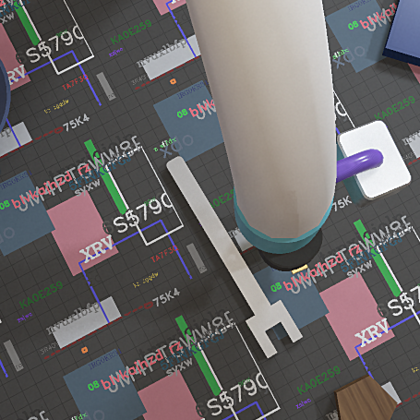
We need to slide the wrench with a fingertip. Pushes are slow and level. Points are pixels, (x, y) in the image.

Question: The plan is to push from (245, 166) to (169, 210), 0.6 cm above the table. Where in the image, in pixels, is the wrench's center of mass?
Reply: (233, 260)

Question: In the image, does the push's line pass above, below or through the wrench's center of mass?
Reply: Above it

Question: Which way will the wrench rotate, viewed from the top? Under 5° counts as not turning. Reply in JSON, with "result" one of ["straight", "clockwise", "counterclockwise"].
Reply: {"result": "counterclockwise"}
